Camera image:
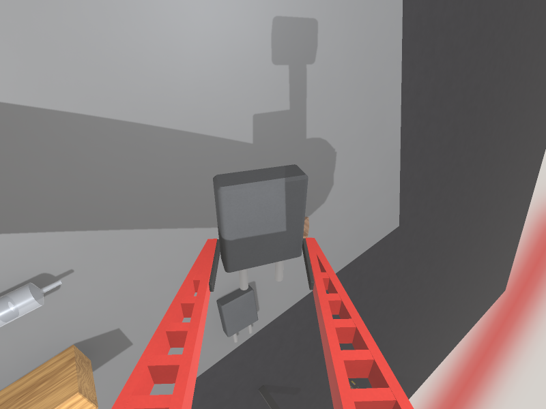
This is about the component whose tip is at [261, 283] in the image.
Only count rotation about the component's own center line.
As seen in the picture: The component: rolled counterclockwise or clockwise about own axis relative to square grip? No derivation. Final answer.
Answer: counterclockwise
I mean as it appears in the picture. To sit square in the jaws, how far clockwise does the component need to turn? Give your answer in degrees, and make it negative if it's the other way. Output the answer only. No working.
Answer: 17.0
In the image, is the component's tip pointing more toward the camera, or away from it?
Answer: away
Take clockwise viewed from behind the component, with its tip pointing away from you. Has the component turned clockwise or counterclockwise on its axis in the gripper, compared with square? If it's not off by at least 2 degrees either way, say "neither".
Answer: counterclockwise
